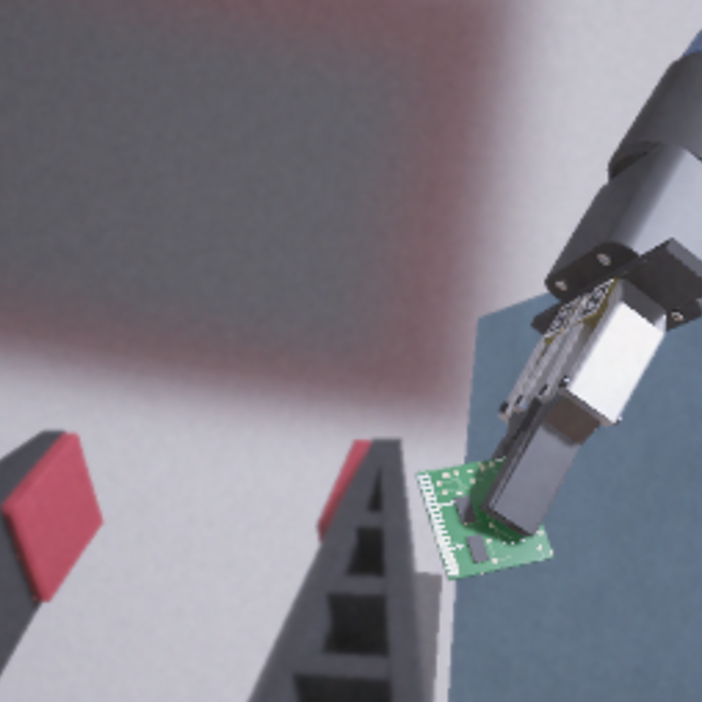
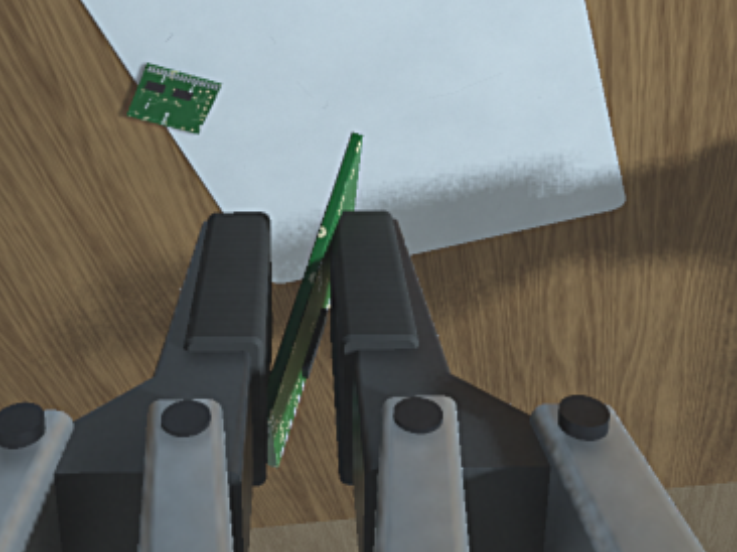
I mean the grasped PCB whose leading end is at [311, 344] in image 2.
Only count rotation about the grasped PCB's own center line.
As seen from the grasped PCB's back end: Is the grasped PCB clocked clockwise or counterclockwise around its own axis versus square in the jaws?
Clockwise
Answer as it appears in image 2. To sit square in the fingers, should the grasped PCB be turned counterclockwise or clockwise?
Counterclockwise
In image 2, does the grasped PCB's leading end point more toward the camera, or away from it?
Away
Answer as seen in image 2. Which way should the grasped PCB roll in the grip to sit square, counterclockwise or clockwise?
Counterclockwise
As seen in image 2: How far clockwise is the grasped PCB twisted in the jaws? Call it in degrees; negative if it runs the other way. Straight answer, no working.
19
